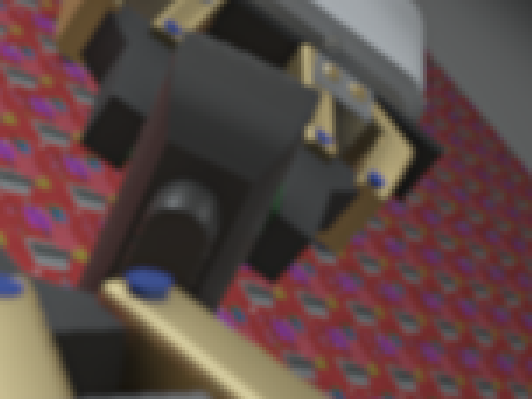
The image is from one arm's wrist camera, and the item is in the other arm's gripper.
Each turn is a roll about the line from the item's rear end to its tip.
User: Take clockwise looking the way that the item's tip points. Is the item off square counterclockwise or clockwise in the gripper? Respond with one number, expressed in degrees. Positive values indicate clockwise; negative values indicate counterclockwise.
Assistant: +13

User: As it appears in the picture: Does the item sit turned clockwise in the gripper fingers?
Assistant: No

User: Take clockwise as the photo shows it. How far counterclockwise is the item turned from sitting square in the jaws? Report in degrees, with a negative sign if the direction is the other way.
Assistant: +13
